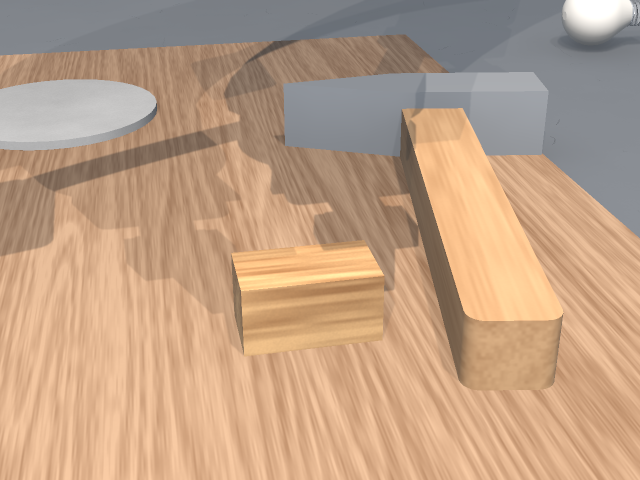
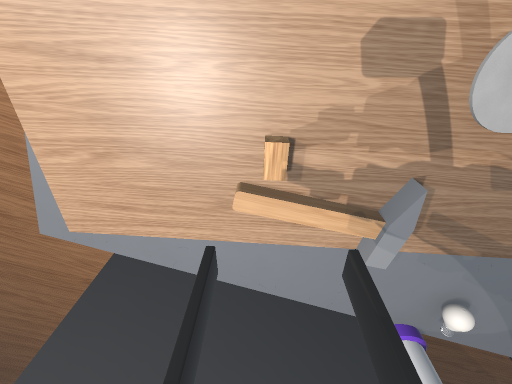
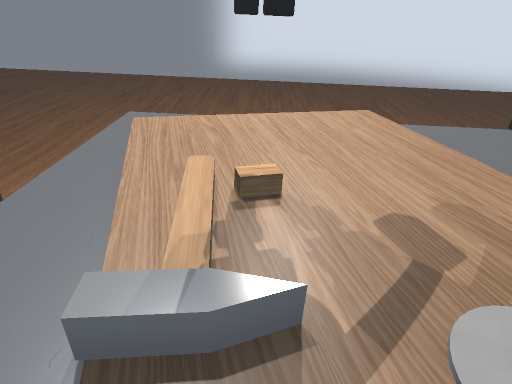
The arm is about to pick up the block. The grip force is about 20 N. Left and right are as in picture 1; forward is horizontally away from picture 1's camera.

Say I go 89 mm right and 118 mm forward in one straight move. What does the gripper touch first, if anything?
Nothing
